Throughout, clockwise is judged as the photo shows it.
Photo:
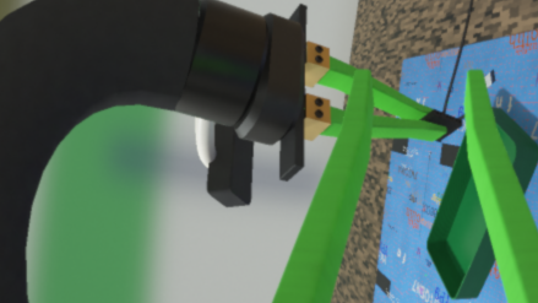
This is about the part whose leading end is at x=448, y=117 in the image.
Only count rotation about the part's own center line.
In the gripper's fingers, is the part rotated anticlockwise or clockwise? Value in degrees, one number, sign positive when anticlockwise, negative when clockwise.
-5
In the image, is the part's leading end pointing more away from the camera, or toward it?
toward
